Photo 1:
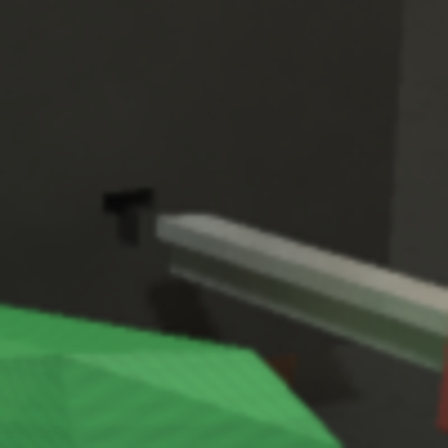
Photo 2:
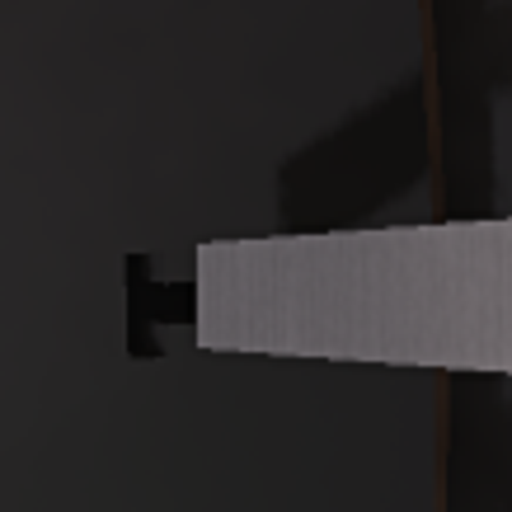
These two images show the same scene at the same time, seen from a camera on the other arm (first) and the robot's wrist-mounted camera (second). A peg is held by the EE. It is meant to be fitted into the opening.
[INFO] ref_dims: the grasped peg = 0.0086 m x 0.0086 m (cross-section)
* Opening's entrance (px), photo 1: [129, 219]
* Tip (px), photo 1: [178, 243]
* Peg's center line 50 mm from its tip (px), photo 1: [415, 324]
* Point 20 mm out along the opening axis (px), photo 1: [198, 247]
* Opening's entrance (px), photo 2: [174, 303]
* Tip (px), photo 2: [242, 295]
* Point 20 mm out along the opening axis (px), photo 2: [266, 322]
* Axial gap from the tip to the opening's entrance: 1.23 cm
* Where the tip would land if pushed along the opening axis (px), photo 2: [187, 286]
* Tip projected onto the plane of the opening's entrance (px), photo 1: [137, 226]
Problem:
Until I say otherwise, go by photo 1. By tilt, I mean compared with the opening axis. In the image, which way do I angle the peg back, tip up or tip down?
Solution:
Tip up
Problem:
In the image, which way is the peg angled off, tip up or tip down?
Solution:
Tip down
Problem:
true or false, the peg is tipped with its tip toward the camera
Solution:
true
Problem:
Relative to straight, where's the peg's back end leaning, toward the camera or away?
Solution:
It's leaning away from the camera.
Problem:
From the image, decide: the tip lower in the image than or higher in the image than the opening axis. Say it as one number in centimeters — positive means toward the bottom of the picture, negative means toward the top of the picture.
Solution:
0.06
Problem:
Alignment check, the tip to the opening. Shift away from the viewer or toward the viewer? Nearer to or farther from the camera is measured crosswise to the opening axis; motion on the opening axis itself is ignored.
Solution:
Toward
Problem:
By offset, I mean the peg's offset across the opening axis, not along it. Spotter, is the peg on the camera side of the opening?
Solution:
No
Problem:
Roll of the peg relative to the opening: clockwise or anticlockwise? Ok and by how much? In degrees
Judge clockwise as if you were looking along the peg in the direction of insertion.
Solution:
Clockwise, 4°
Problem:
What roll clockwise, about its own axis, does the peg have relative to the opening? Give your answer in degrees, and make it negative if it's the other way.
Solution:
4
